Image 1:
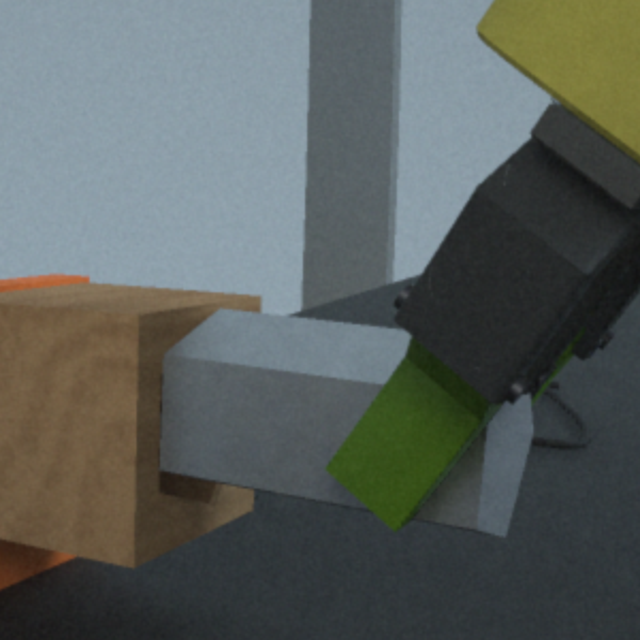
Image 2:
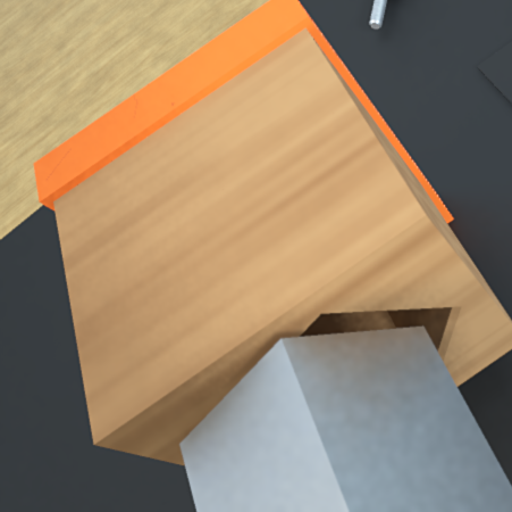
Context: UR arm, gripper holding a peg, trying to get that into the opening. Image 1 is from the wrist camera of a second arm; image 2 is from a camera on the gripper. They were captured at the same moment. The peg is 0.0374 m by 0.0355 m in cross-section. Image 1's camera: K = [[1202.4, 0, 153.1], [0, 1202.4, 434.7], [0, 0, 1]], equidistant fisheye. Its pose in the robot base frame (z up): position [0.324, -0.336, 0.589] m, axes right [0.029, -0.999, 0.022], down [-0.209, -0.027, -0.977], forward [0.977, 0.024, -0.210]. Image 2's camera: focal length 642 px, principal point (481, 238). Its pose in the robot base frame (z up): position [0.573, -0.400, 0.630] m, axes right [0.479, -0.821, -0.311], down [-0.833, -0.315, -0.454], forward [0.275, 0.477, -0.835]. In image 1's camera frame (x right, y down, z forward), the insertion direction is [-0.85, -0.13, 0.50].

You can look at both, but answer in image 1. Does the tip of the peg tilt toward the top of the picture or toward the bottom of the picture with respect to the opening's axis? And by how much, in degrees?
Up, 1°

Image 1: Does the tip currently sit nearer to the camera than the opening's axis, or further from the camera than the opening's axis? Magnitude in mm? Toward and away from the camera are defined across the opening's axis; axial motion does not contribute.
Nearer, 5 mm

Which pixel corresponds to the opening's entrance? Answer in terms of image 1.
(202, 422)

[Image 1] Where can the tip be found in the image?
(201, 400)

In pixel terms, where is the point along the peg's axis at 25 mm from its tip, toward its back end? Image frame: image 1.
(311, 417)

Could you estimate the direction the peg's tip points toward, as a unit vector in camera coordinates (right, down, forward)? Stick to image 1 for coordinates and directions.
[-0.85, -0.15, 0.51]

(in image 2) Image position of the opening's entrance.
(352, 381)

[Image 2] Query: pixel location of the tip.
(317, 398)

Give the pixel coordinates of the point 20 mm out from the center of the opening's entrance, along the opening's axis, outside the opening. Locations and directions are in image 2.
(403, 493)

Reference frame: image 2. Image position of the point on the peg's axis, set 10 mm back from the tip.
(341, 455)

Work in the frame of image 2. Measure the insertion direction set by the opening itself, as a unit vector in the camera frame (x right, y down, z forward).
[-0.48, -0.69, 0.55]

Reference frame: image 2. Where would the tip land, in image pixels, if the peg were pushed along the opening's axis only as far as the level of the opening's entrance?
(313, 387)

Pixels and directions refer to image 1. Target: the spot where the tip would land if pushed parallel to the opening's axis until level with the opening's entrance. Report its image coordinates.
(193, 399)

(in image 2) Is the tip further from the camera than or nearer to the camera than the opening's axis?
Nearer

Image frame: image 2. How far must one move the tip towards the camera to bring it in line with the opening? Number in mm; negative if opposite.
-4
